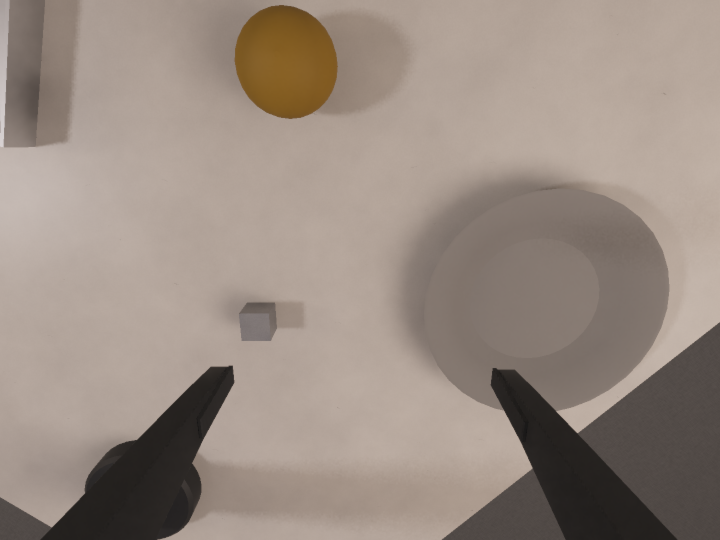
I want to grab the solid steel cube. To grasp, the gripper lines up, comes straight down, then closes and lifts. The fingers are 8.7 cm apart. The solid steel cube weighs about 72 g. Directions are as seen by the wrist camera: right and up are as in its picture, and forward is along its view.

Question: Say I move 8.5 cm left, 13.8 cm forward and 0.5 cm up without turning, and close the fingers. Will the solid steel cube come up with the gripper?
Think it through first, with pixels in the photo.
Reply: Open fingertips: [171, 313] and [299, 315]
Their height above the table: 2.8 cm
Way in: clear.
Between the pads: nothing. They close 0.7 cm short of it.
Answer: No
